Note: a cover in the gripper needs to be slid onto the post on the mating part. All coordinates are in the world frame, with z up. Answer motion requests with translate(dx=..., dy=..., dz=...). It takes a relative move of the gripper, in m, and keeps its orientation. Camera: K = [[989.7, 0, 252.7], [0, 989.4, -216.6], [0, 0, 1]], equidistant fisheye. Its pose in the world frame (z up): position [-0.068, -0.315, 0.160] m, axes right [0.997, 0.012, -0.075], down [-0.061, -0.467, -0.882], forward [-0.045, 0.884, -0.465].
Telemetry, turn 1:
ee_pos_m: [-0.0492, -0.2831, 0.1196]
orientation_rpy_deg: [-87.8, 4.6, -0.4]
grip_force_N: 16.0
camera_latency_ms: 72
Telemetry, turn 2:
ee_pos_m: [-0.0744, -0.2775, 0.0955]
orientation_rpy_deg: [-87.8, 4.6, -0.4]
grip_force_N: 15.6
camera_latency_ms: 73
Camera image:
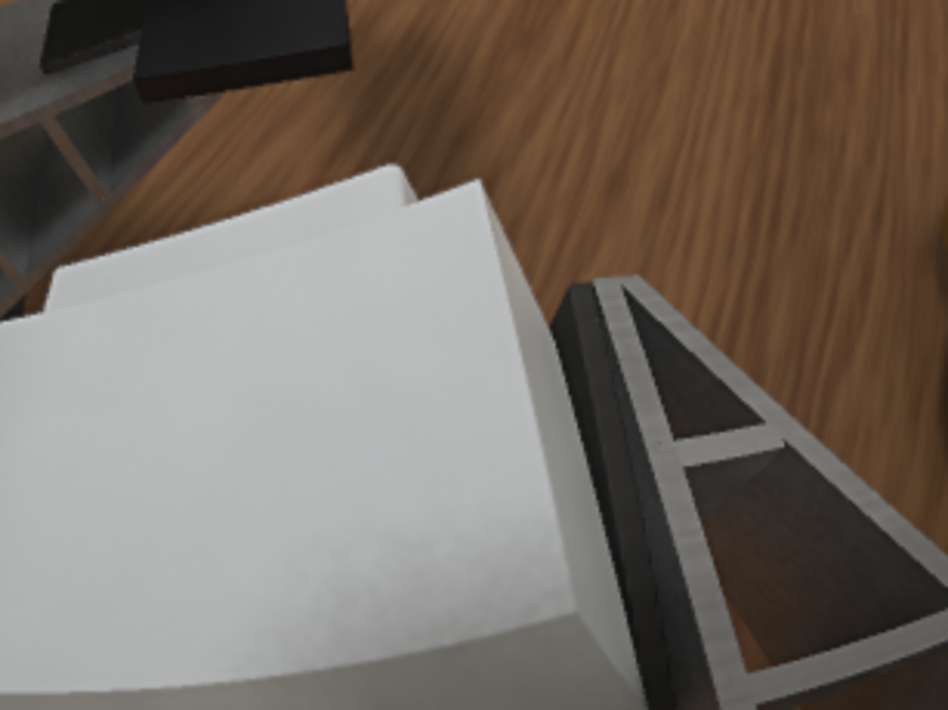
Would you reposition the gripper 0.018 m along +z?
translate(dx=0.0000, dy=0.0000, dz=0.0180)
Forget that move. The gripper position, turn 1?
[-0.0492, -0.2831, 0.1196]
